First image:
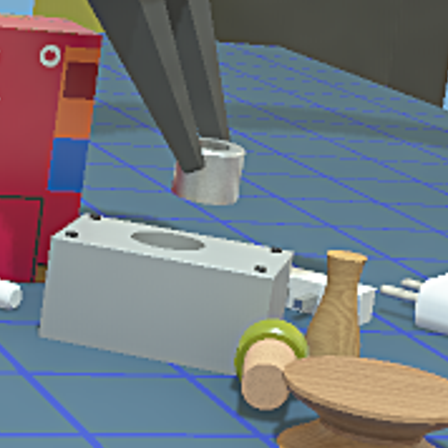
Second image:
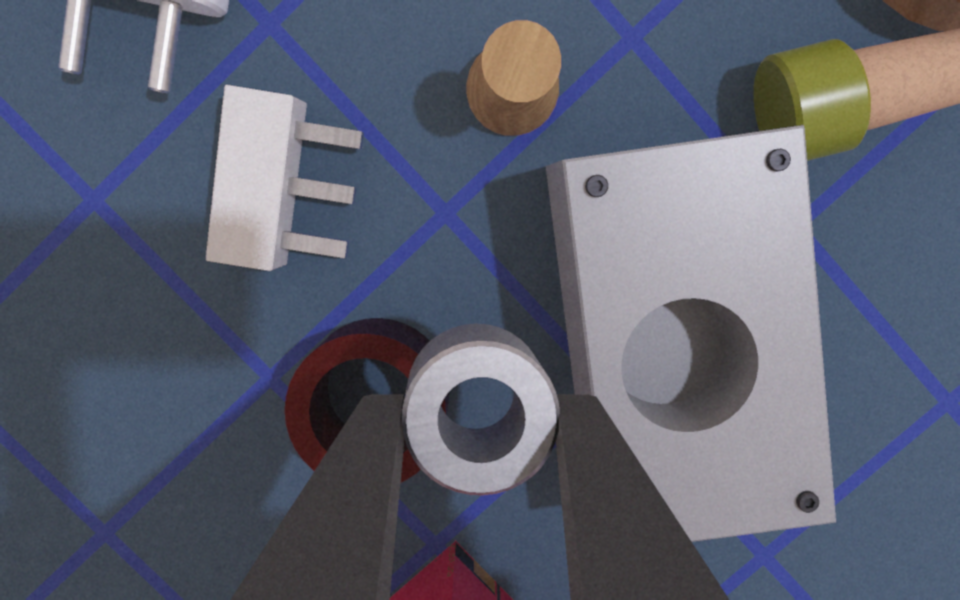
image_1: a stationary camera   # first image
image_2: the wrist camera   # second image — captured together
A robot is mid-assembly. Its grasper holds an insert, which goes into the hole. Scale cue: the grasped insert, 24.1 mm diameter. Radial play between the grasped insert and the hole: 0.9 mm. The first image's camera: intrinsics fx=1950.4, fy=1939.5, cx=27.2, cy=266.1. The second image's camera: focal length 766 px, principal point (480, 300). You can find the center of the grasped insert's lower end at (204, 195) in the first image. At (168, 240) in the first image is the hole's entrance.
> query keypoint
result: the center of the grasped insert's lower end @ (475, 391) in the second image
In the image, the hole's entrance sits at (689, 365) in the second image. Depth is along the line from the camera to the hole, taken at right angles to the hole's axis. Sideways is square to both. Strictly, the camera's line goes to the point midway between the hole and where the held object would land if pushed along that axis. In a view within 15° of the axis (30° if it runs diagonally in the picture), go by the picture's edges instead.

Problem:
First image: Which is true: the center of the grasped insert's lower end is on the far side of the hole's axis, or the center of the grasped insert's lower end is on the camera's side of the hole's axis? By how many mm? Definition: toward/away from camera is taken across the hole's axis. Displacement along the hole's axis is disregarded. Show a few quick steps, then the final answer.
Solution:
The first image: leading end at (204, 195), hole at (168, 240)
The second image: leading end at (475, 391), hole at (689, 365)
Let g be the gap along the axis, d the offset away from the first image's camera, and s the offset to the right in the first image
s ≈ 10.3 mm
In the first image it looks 18.3 mm out along the axis: 0.98 g + 0.22 d = 18.3
In the second image it looks 27.3 mm across the axis (down is positive): 0.84 d - 0.54 s = 27.3
Solving: g = 9.9 mm, d = 39.1 mm
=> 39.1 mm to the far side
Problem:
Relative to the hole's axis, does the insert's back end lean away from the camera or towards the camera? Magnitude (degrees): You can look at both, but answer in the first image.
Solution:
3° towards
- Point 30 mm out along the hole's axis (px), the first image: (180, 156)
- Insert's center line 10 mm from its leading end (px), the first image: (208, 168)
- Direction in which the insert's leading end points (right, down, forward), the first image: [-0.13, 0.95, 0.30]
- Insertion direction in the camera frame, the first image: [-0.12, 0.96, 0.24]
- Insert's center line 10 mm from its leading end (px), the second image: (478, 405)
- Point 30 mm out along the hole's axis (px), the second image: (744, 411)
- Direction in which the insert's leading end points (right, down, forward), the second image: [-0.05, -0.11, 0.99]
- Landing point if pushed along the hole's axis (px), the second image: (476, 377)
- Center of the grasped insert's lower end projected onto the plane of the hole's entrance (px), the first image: (200, 221)
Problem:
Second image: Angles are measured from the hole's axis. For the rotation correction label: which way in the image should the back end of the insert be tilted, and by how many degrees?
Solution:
Left, 3°
